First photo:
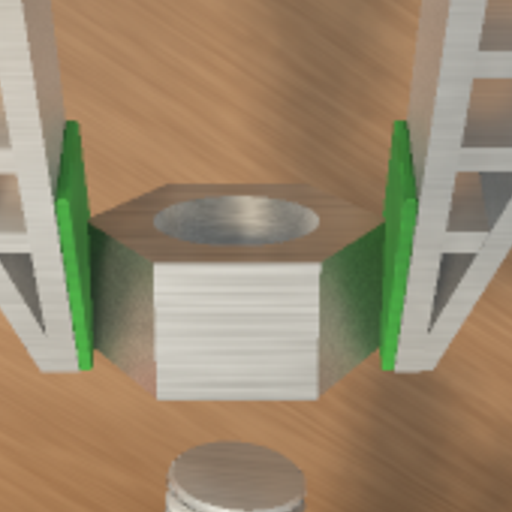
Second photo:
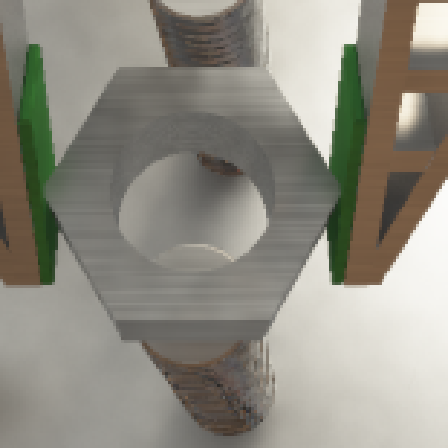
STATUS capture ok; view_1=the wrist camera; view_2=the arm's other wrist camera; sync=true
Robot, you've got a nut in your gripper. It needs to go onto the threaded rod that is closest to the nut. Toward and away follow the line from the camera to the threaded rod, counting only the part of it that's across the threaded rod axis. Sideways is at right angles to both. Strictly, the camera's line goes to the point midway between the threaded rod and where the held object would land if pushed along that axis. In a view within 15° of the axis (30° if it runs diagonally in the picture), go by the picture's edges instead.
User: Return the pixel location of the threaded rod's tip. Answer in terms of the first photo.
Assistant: (238, 474)
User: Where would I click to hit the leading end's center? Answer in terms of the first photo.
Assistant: (236, 347)
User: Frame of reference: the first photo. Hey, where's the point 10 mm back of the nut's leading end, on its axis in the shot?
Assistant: (236, 254)
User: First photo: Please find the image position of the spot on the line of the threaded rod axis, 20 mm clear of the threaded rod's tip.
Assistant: (256, 311)
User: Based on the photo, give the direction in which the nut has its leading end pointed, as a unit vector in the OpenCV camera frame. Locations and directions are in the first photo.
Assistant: [0.00, 0.93, 0.38]
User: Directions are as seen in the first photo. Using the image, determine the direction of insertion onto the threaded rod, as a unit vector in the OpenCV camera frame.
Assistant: [-0.10, 0.90, 0.43]
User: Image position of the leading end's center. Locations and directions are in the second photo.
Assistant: (192, 224)
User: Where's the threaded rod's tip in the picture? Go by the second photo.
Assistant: (191, 304)
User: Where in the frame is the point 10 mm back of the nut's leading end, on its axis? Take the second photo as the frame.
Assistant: (192, 200)
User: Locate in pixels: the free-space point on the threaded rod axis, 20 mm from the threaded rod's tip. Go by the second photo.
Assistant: (172, 260)
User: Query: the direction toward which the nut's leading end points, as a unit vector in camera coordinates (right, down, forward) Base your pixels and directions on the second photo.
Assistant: [0.00, 0.22, 0.97]
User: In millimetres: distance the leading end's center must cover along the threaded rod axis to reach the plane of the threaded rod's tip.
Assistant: 17.8 mm
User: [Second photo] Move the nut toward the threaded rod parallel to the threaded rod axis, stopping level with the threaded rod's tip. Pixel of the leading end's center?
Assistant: (207, 267)
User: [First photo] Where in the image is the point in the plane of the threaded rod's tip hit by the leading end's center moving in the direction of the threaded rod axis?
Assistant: (220, 495)
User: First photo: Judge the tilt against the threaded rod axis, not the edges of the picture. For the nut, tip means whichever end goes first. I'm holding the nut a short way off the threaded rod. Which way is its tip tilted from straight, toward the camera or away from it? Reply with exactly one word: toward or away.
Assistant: toward
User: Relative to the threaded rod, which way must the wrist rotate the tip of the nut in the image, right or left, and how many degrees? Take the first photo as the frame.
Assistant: Left, 5.9 degrees
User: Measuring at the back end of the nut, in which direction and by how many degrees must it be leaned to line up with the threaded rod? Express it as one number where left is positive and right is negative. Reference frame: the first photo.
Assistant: -5.9°
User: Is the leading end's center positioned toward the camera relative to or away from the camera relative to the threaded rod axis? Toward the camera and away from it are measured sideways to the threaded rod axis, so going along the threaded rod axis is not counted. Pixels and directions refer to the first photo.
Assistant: toward
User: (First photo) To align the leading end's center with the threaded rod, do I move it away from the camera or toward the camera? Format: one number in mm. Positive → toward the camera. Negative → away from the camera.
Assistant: -4.7
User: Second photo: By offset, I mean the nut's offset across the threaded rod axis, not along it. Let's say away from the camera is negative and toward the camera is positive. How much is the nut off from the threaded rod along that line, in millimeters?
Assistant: -3.7 mm
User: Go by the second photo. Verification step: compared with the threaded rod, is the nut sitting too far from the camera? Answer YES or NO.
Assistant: YES
